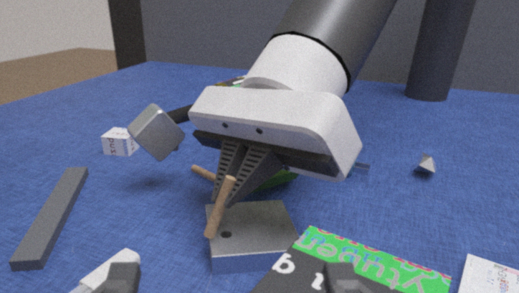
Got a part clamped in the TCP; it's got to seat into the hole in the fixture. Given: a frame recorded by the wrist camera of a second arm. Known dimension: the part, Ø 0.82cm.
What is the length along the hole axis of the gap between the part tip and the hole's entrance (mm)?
3.3 mm
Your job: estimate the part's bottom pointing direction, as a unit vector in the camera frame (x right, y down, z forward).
[-0.35, 0.88, 0.31]
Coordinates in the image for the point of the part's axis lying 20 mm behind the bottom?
(217, 211)
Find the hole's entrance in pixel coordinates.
(226, 234)
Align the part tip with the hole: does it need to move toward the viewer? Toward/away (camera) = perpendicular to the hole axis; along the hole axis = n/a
No
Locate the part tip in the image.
(208, 235)
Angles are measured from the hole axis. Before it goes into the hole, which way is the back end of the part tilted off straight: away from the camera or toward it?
The back end is tilted 10° away from the camera.
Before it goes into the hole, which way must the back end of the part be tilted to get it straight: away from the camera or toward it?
The back end must be tilted 10° toward the camera.
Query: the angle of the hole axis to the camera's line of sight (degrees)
53°
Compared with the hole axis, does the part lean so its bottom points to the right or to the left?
Left
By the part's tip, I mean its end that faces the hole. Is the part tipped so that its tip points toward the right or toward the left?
Its tip points toward the left.
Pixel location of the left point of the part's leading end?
(203, 233)
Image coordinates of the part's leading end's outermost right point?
(213, 237)
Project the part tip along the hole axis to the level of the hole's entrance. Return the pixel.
(208, 239)
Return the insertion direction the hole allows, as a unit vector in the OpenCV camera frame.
[-0.01, 0.87, 0.50]
